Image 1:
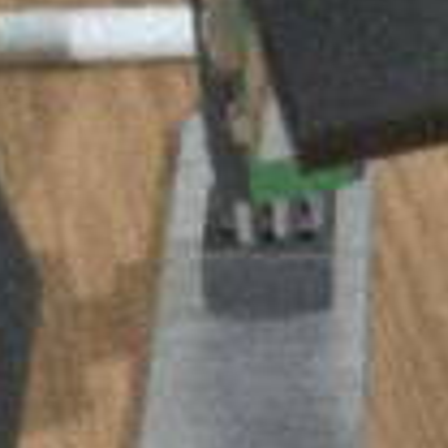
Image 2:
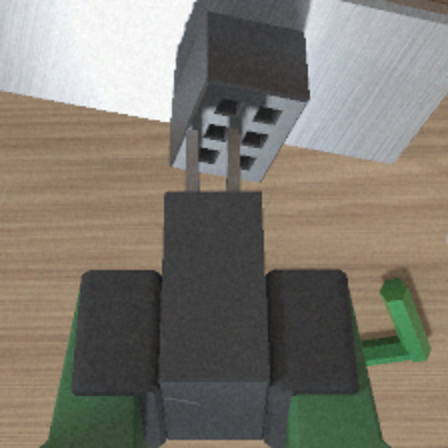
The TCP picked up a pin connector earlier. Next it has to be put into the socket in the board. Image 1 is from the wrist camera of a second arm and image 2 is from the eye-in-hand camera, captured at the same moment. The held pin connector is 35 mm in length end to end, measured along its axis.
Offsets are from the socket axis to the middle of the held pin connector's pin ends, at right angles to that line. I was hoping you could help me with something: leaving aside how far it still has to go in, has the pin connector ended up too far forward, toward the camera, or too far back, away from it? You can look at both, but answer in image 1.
forward

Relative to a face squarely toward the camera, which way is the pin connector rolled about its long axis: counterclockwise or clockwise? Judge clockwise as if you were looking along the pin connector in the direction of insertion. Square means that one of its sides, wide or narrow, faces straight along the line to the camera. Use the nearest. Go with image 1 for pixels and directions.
counterclockwise

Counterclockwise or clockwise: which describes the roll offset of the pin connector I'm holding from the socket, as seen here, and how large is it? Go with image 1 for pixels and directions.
Counterclockwise, 16.9°.
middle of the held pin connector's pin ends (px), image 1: [276, 217]
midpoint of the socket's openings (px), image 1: [270, 218]
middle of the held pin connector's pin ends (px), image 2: [212, 158]
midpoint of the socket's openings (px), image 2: [235, 136]
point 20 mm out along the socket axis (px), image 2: [238, 268]
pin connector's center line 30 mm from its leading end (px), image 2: [214, 371]
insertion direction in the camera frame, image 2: [0.02, -0.83, 0.56]
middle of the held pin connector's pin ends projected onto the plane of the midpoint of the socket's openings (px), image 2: [212, 138]
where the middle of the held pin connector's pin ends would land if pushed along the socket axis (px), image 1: [277, 233]

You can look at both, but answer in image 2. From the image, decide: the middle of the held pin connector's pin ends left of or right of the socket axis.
left
